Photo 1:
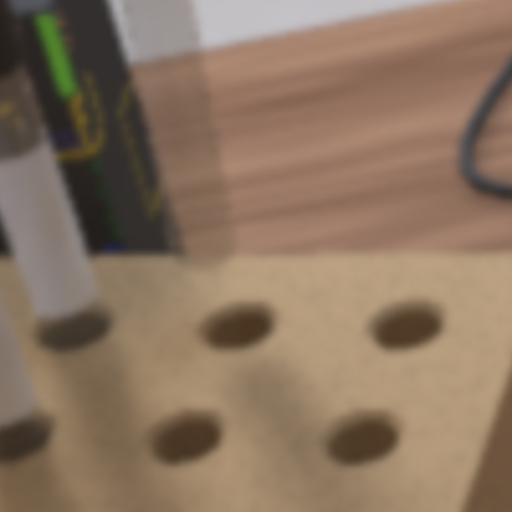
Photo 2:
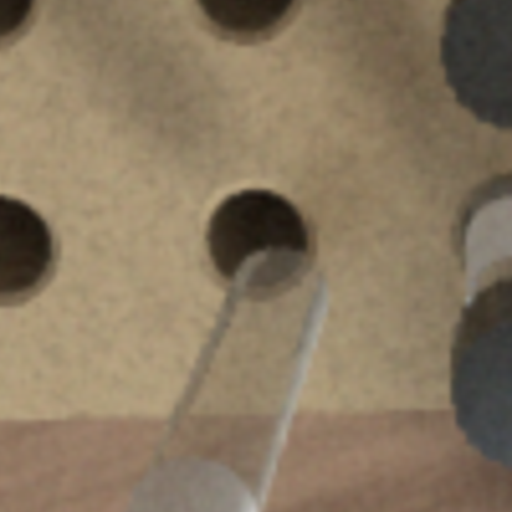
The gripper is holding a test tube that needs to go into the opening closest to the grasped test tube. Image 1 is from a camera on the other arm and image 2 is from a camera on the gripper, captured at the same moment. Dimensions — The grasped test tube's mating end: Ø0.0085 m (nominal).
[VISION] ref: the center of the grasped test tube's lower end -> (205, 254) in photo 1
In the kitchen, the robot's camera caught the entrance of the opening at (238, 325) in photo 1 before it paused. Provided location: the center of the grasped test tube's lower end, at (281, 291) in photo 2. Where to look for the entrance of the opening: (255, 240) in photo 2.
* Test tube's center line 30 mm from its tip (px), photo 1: (165, 45)
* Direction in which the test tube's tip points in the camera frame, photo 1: [0.06, 0.82, 0.56]
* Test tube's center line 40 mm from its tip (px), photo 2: (212, 467)
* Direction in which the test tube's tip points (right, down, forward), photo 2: [0.07, -0.32, 0.95]
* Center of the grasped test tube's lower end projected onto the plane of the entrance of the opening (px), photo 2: (289, 267)
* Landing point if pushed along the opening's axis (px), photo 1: (223, 314)
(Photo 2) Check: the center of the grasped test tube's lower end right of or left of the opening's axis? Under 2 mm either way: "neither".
Right
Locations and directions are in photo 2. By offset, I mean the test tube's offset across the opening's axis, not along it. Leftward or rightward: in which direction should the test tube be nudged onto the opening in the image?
Leftward
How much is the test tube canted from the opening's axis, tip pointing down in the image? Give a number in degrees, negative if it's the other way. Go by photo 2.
-5
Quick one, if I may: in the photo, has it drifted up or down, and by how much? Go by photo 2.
Down, 2.5 mm
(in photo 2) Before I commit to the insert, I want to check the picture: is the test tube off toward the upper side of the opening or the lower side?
It's off toward the lower side in the picture.
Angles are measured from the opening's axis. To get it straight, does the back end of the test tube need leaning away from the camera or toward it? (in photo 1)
Toward the camera
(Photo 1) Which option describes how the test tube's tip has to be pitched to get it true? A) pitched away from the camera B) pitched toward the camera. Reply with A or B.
A
